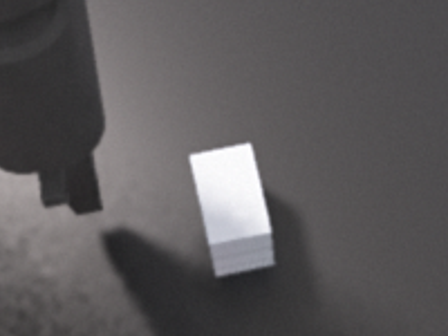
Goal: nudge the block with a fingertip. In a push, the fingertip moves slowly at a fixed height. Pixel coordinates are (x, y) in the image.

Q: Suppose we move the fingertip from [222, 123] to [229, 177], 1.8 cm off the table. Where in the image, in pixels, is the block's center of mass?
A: [232, 210]

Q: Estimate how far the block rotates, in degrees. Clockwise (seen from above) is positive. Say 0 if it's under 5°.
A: 0
